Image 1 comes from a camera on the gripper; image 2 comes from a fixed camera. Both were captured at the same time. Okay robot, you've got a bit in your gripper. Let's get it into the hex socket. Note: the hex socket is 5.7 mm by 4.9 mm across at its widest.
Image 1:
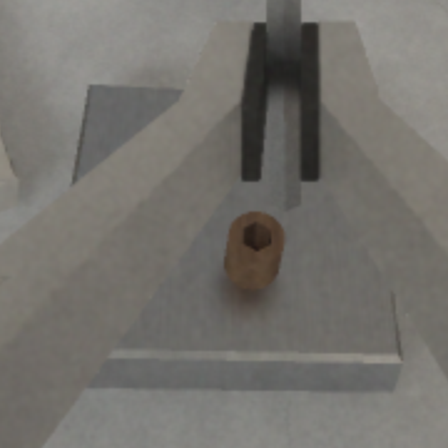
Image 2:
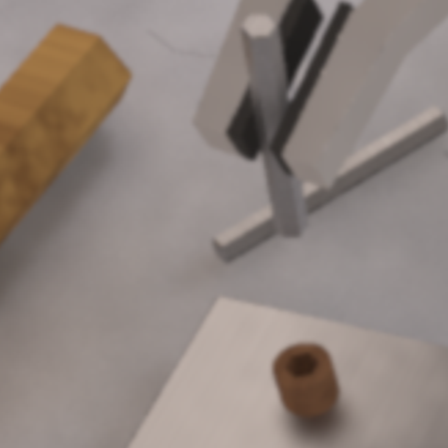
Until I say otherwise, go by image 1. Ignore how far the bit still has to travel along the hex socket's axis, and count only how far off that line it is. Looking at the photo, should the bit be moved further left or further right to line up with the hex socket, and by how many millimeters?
Further left, 3.3 mm

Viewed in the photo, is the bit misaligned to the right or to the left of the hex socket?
Right

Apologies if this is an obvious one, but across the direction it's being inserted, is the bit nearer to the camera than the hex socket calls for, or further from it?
nearer

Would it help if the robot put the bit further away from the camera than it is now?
Yes

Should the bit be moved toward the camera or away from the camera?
away from the camera

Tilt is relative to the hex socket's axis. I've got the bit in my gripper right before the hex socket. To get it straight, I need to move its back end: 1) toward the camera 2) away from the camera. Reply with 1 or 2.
1

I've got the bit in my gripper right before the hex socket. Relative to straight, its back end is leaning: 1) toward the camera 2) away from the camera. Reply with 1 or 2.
2

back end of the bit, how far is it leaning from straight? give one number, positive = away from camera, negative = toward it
+3°

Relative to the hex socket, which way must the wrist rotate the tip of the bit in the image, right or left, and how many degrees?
Left, 8 degrees
